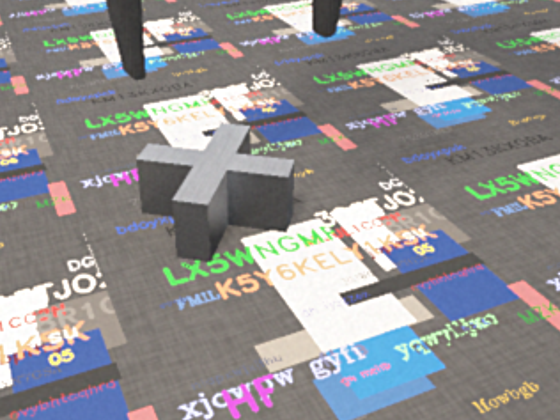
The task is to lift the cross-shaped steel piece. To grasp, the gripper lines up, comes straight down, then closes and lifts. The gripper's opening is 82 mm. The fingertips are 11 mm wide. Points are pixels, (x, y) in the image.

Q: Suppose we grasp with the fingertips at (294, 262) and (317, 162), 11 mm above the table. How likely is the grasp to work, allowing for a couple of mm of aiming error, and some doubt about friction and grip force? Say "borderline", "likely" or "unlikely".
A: unlikely
